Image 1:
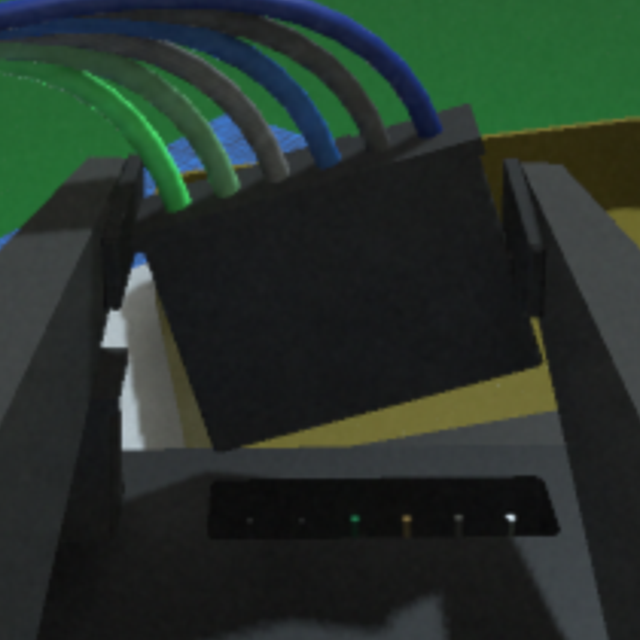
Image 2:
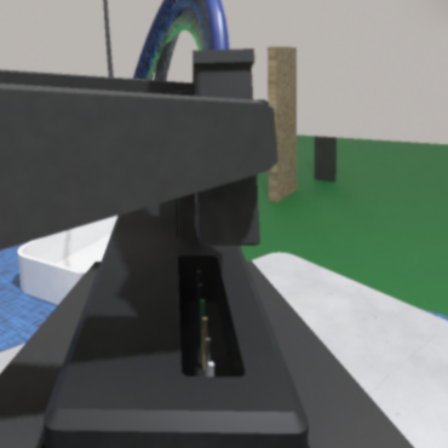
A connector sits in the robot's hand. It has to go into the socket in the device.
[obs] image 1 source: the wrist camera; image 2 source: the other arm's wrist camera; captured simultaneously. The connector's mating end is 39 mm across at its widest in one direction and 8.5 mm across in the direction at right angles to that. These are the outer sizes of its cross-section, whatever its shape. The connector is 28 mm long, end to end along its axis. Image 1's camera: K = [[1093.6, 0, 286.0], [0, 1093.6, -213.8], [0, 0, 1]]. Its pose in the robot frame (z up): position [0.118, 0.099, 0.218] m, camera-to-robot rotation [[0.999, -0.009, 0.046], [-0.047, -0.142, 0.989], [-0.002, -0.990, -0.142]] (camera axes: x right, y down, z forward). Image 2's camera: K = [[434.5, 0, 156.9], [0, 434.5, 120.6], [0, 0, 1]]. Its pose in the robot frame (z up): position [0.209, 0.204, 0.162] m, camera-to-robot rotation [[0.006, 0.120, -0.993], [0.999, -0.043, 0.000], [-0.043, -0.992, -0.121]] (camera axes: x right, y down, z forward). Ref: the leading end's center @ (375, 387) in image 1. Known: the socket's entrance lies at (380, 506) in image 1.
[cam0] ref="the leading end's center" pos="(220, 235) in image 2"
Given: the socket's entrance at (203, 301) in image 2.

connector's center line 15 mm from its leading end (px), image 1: (337, 271)
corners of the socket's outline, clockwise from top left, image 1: (210, 479), (542, 475), (562, 535), (205, 540)
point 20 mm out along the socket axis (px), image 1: (381, 343)
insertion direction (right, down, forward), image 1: [0.01, 0.99, 0.11]
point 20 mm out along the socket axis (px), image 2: (203, 195)
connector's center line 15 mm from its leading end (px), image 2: (217, 152)
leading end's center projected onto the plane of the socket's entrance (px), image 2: (220, 300)
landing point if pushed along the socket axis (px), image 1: (375, 486)
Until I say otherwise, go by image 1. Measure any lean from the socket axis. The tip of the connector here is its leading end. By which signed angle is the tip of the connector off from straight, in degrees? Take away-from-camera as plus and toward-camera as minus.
+2°
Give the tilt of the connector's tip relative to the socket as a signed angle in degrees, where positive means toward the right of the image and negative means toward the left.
+17°
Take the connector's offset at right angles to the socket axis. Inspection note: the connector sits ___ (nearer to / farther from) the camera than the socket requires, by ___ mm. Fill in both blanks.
Farther from, 3.0 mm
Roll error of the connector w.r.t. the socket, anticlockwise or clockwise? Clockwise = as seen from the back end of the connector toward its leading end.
clockwise
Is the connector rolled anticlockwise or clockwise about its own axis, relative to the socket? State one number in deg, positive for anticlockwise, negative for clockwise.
-2
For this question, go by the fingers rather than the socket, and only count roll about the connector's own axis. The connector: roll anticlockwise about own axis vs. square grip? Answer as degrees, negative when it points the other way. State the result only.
0
